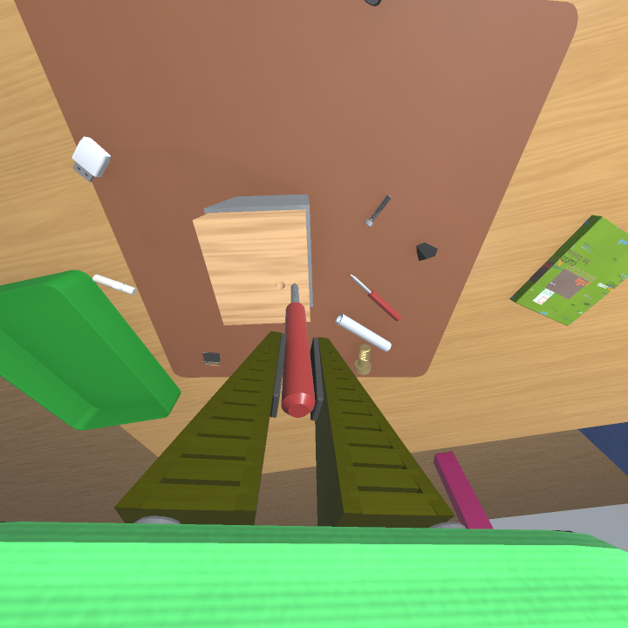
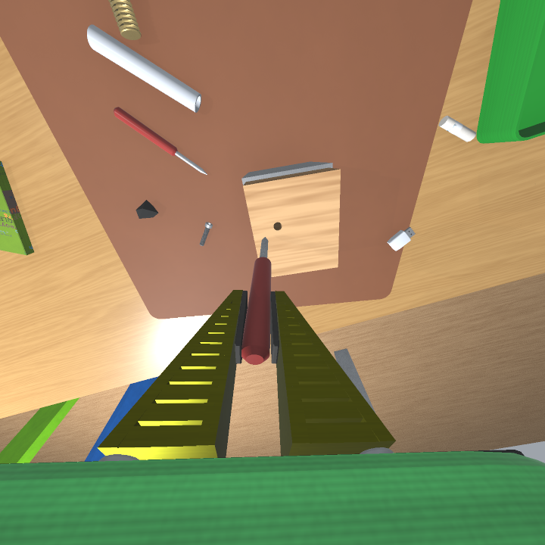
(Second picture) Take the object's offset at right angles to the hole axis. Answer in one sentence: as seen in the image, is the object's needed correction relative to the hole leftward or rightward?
Its needed correction is rightward.
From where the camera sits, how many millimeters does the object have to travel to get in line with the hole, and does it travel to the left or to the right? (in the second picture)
10.2 mm, to the right
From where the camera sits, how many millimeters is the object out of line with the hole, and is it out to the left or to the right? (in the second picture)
10.2 mm, to the left
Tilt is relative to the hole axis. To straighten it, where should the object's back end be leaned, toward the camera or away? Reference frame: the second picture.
It should be leaned toward the camera.
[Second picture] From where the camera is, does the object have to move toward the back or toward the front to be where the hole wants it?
front
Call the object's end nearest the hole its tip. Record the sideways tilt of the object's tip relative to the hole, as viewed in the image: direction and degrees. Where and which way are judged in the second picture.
Right, 2.9°
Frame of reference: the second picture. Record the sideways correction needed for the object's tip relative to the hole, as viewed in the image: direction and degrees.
Left, 2.9°
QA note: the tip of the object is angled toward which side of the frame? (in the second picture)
Right
